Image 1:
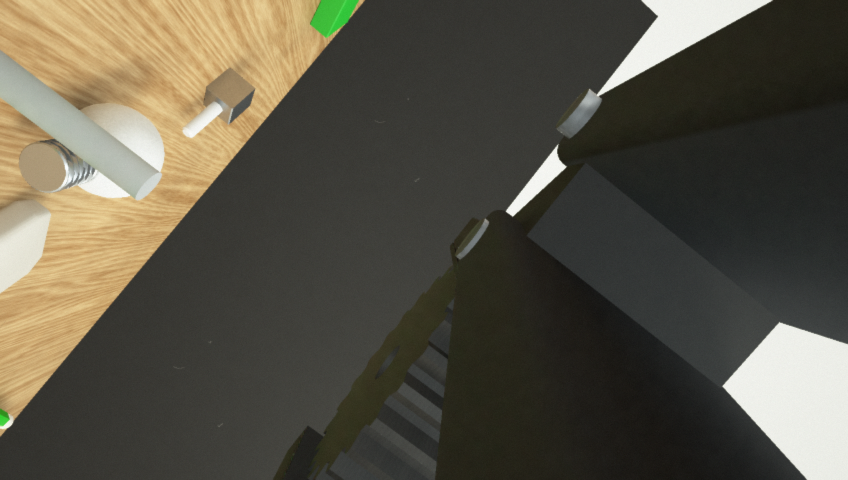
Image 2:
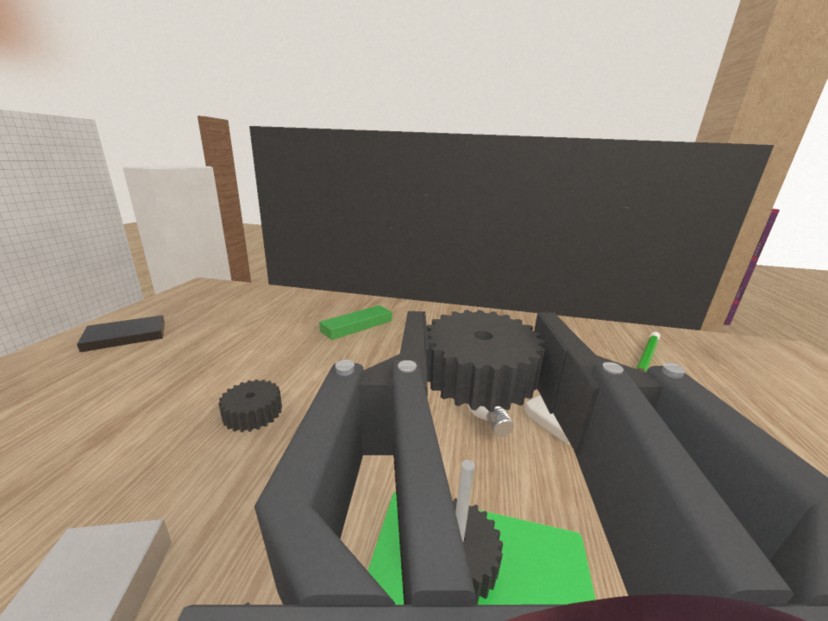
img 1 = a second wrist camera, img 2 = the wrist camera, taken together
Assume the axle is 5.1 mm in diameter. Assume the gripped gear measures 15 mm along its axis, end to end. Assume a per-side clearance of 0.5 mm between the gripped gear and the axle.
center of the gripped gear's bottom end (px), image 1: [387, 362]
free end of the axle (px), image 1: [148, 186]
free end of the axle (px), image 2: [468, 464]
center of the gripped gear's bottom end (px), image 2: [479, 373]
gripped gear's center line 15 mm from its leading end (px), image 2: [483, 335]
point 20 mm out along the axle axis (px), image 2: [473, 424]
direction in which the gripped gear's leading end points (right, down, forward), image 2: [-0.02, 0.90, 0.43]
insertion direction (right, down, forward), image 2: [-0.04, 0.92, 0.39]
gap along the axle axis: 0.043 m
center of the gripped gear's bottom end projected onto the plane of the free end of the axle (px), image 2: [466, 465]
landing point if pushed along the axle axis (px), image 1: [151, 182]
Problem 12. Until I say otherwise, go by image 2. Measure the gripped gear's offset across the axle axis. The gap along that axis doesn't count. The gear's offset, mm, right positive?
-1 mm
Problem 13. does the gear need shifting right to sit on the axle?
yes
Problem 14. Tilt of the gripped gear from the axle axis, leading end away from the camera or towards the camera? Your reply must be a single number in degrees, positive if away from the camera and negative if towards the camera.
+2.9
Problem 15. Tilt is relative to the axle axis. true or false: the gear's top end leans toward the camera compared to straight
true
